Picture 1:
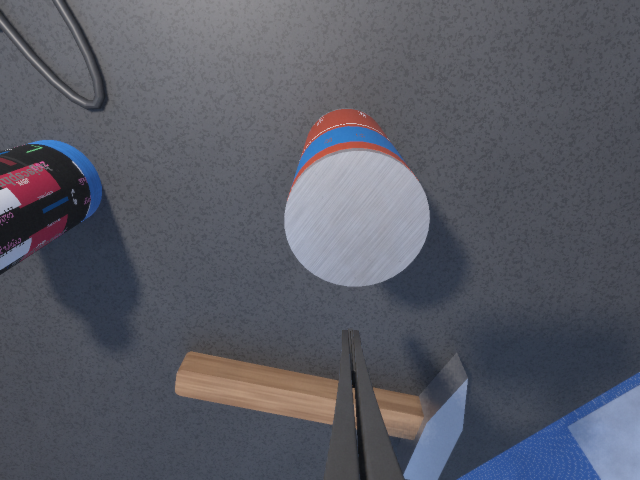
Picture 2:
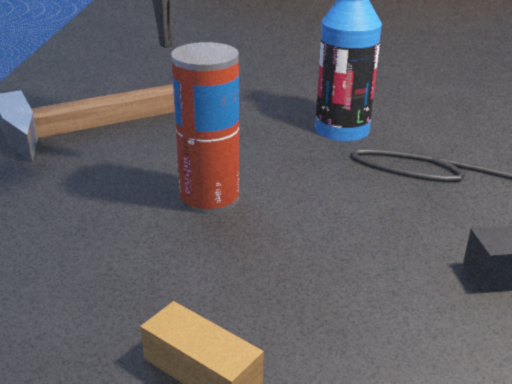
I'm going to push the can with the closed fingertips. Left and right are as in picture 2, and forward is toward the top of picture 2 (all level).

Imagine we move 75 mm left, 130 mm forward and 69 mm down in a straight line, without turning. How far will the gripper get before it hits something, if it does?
All the way
